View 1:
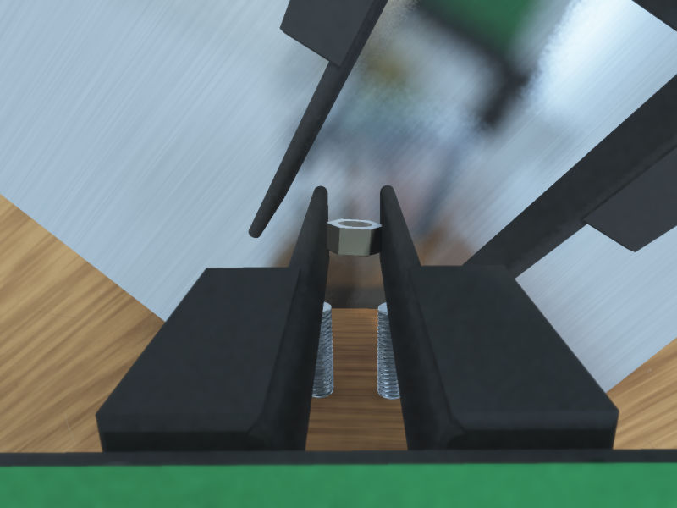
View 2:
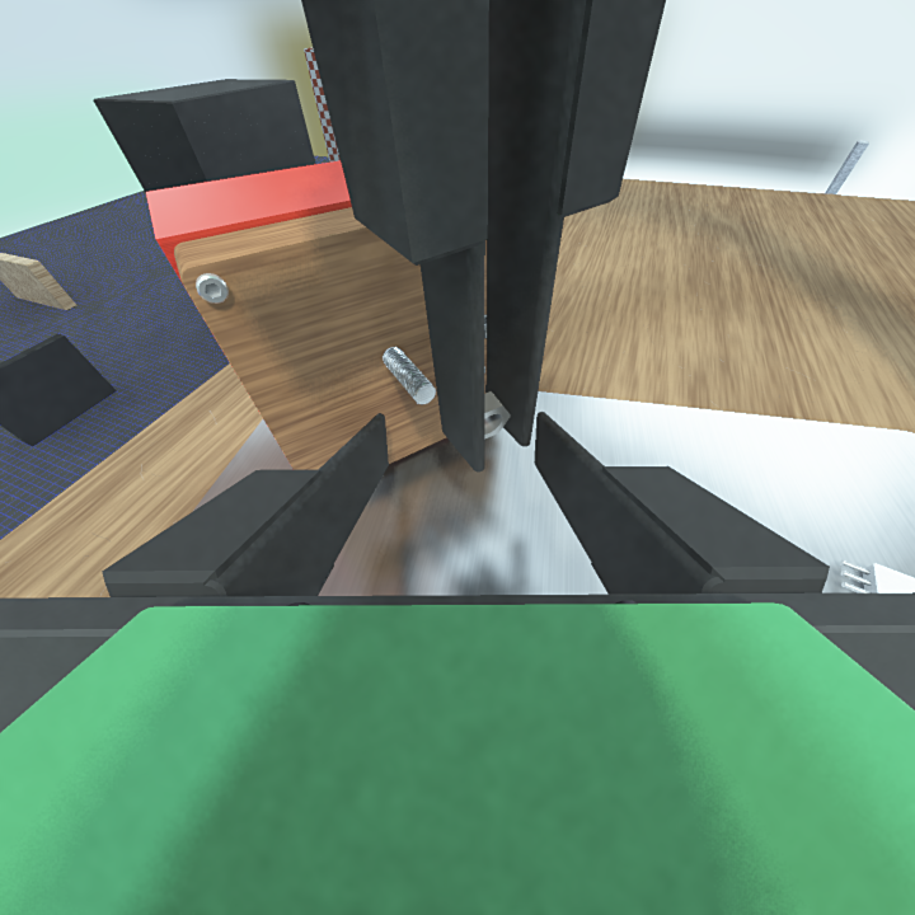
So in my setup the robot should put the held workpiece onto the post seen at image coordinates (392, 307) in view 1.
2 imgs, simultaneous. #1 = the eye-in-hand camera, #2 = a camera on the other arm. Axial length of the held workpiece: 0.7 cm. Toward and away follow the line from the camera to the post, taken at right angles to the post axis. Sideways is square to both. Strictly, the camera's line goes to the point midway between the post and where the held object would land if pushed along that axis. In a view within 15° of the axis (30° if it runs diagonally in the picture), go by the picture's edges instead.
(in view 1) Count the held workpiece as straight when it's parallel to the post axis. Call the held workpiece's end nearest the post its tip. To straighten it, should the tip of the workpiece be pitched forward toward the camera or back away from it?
The tip should be pitched back away from the camera.

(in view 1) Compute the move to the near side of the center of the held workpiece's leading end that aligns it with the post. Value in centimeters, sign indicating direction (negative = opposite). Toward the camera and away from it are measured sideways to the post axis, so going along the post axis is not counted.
-0.1

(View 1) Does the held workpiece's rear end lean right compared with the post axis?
Yes
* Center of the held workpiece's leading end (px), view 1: (353, 250)
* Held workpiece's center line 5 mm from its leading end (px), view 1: (354, 231)
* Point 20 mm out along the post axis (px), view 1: (393, 234)
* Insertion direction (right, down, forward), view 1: [0.01, 0.95, 0.31]
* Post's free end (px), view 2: (425, 395)
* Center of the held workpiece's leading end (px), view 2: (478, 409)
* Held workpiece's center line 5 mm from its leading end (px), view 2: (487, 420)
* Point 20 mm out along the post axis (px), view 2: (457, 432)
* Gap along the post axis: 1.6 cm
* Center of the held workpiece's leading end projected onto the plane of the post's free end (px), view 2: (452, 381)
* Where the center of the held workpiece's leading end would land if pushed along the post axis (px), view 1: (354, 308)

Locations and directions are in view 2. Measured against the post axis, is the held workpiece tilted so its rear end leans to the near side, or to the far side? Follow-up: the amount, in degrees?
Far side, 3 degrees

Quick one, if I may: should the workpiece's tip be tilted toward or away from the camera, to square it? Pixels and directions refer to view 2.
Away
